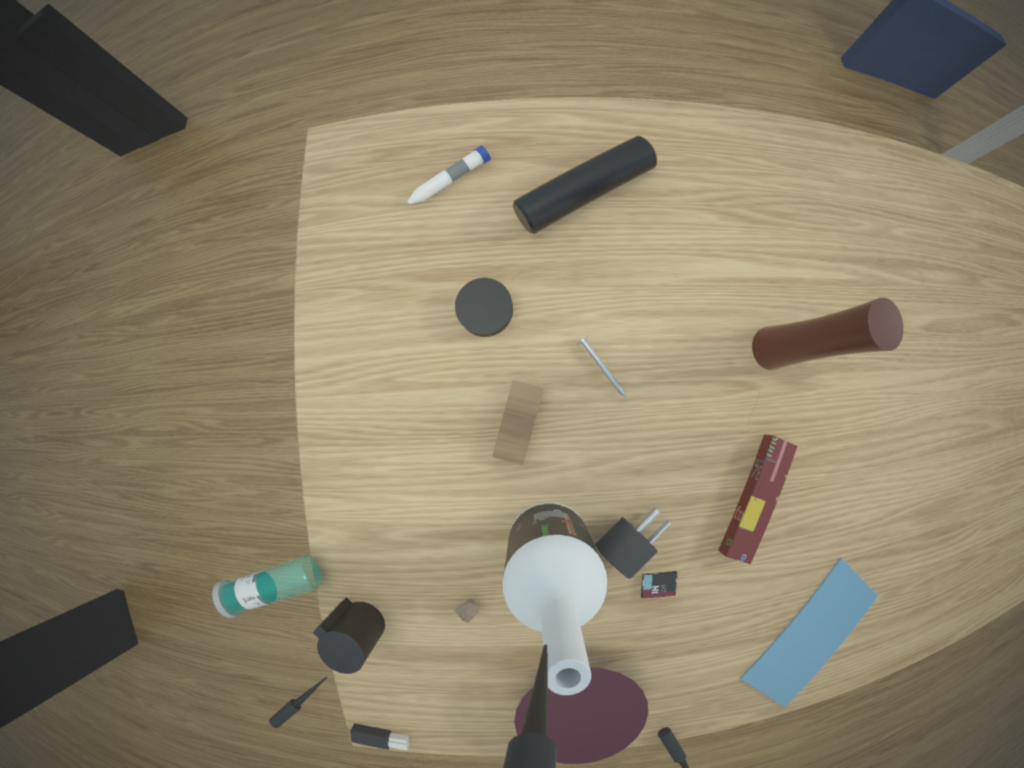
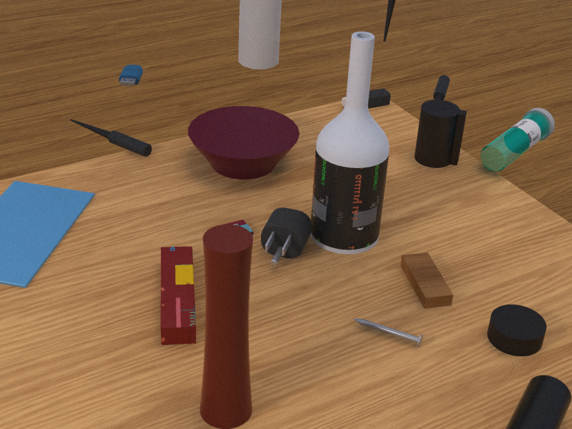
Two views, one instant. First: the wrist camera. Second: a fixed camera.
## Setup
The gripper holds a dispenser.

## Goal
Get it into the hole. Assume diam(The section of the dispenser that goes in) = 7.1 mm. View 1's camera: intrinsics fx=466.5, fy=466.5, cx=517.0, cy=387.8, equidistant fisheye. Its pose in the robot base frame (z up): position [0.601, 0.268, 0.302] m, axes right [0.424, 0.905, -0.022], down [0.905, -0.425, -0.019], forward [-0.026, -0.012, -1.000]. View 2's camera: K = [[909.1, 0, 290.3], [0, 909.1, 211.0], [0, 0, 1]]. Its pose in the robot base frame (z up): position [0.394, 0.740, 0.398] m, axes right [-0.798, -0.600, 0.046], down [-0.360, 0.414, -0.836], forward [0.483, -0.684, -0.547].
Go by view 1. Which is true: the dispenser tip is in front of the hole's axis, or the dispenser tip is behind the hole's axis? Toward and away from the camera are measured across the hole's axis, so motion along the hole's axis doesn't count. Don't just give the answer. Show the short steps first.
View 1: tip at (545, 646), hole at (568, 678)
View 2: tip at (384, 41), hole at (363, 35)
Let g be the gap along the axis, d the offset away from view 1's camera, and s the offset to the right in view 1
s ≈ -6.4 mm
In view 1 it looks -12.1 mm out along the axis: 0.57 g + 0.82 d + 0.03 s = -12.1
In view 2 it looks -2.4 mm out along the axis: 0.93 g + 0.28 d - 0.24 s = -2.4
Solving: g = 0.2 mm, d = -14.6 mm
Final answer: In front
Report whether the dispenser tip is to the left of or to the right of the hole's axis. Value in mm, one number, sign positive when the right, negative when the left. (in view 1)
-6.4
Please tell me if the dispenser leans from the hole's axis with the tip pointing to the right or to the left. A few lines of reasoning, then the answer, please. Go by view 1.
Tip at (545, 646)
50 mm back along its center line: (532, 745)
If it were straight, that would be at (552, 745)
The difference has a component of 19.4 px to the left
At about 4.26 px/mm, that's 19.4 / 4.26 = 4.6 mm
Its rear end leans asin(4.6 / 50) = 5° that way, so its tip points to the right
Final answer: Right
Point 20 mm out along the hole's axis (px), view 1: (573, 712)
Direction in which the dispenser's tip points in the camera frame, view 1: [0.11, 0.01, 0.99]
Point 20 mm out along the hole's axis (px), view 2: (366, 7)
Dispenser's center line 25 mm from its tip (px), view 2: (391, 4)
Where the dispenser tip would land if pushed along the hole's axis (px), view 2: (384, 41)
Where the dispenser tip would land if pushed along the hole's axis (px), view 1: (545, 645)
